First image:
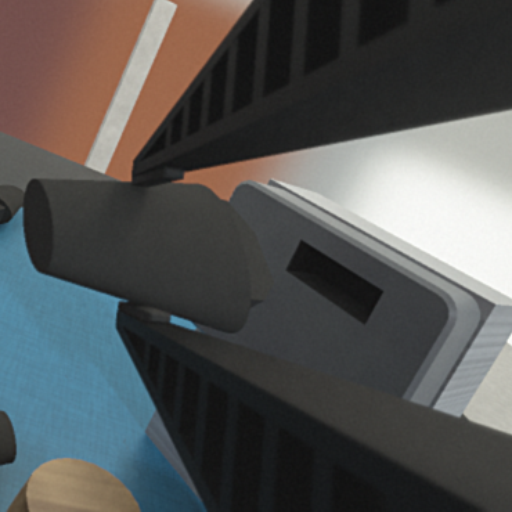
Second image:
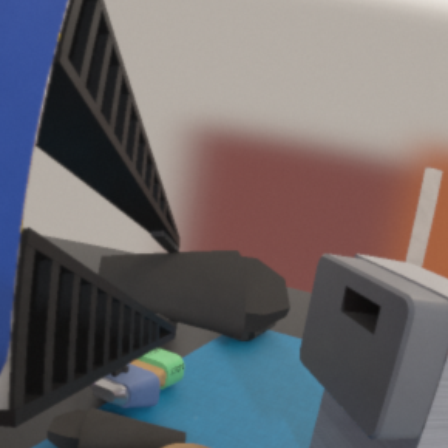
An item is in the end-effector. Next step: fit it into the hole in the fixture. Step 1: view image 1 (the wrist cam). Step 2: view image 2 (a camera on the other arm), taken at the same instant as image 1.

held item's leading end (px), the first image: (257,261)
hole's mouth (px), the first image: (331,279)
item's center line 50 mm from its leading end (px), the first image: (122,238)
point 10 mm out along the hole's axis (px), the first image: (314,278)
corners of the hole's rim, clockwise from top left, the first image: (301,239), (384,291), (364,325), (285,270)
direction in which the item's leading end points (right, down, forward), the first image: [0.74, 0.20, 0.64]
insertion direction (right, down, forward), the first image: [0.71, 0.17, 0.68]
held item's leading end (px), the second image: (285,297)
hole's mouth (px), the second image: (359,308)
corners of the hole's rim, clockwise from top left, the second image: (345,285), (381,306), (374,335), (340,310)
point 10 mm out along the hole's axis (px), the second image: (337,306)
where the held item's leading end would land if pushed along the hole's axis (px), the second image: (350,304)
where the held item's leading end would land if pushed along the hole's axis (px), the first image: (310,268)
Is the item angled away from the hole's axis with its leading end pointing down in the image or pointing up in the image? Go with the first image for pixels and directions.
down
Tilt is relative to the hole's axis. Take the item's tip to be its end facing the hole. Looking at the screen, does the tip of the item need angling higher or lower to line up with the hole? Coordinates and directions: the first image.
Higher
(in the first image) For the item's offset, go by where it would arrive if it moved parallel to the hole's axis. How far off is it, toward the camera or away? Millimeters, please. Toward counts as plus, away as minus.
-7.2 mm
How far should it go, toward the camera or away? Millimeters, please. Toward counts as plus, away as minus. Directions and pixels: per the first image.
+7.2 mm
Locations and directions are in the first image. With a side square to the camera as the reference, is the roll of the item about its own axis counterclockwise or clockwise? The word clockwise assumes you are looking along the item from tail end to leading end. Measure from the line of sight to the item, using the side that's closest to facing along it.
counterclockwise
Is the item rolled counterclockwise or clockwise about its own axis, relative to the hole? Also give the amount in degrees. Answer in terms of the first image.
clockwise, 33 degrees
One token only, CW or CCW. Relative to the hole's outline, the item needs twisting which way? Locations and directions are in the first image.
CCW
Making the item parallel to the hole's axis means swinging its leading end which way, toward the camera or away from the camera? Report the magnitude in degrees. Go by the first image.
away, 3 degrees
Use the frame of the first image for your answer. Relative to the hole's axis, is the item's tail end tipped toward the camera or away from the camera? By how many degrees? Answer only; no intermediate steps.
away, 3 degrees
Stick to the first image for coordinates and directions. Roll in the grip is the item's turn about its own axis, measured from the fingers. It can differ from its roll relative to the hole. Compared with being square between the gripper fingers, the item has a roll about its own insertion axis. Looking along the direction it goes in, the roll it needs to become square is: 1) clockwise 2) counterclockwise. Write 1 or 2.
1
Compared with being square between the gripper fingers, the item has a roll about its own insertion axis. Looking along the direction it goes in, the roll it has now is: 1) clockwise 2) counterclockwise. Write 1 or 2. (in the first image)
2
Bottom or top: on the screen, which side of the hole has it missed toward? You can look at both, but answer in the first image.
top
